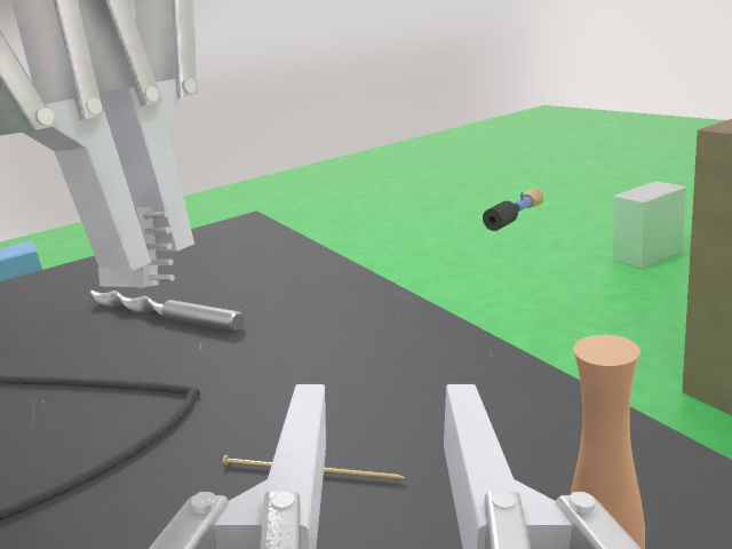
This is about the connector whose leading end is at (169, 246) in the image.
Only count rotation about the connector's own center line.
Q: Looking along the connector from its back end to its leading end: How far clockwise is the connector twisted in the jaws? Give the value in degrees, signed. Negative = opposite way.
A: -16
